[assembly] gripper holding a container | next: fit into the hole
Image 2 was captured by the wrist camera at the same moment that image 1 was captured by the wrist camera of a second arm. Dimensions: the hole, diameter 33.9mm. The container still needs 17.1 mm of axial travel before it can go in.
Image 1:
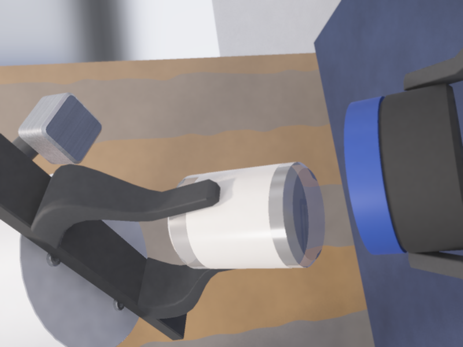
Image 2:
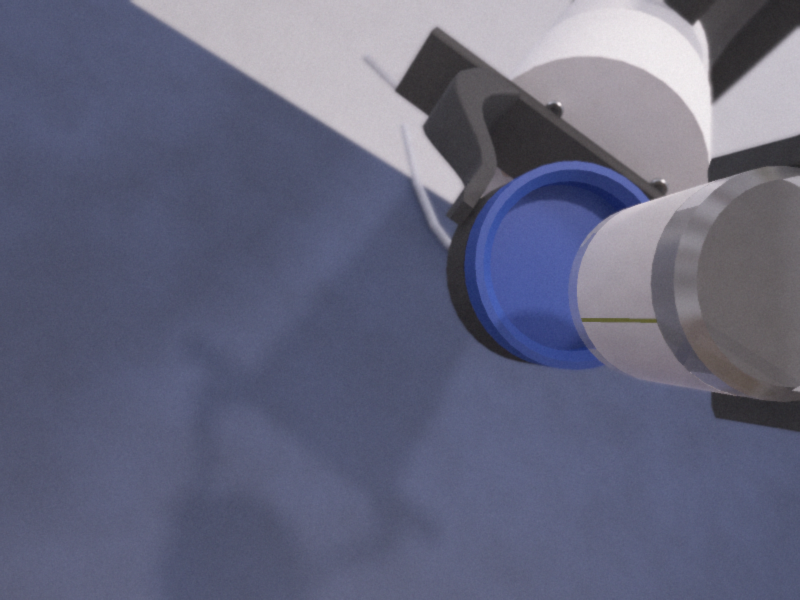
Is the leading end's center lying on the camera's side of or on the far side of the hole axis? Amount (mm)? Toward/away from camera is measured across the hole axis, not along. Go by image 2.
Far side, 5.2 mm
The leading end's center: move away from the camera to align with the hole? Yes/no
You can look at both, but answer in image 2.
No
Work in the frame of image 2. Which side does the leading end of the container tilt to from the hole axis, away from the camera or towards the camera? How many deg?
Away, 2°
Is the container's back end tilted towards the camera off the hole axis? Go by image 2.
Yes
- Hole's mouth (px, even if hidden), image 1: (365, 177)
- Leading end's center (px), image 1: (310, 213)
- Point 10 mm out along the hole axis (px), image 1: (329, 182)
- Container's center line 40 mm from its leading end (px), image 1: (194, 221)
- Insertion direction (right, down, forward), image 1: [0.88, -0.13, -0.46]
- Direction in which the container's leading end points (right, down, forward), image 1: [0.87, -0.11, -0.48]
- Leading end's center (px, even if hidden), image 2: (646, 292)
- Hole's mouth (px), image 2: (576, 265)
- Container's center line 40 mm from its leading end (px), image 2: (789, 283)
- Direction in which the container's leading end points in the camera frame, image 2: [-0.16, 0.02, 0.99]
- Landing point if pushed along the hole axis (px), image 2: (604, 295)
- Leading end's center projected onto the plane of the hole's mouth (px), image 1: (370, 207)
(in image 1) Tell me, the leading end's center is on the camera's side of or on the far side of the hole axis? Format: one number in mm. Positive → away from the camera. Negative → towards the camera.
1.3
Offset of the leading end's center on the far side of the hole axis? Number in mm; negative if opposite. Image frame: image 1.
1.3
